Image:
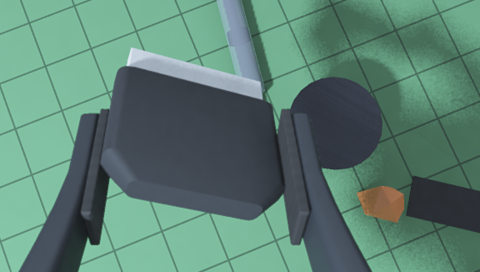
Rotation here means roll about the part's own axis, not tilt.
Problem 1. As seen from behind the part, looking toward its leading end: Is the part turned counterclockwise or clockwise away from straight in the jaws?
Clockwise
